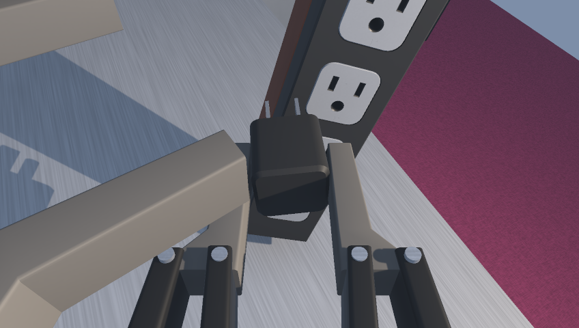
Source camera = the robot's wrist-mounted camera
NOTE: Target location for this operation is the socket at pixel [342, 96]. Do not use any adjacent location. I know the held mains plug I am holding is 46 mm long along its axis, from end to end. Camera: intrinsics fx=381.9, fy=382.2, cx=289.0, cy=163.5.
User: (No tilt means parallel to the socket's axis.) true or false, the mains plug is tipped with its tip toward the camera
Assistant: true
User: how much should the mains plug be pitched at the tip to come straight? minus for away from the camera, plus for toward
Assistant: -2°
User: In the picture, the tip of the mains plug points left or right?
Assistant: left
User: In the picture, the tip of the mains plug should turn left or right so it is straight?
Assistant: right
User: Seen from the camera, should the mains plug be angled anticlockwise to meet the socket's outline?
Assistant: No
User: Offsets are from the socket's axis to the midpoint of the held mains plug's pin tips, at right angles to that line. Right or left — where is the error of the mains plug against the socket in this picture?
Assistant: Left
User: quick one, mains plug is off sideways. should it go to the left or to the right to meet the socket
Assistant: to the right
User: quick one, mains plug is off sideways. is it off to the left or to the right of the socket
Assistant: to the left
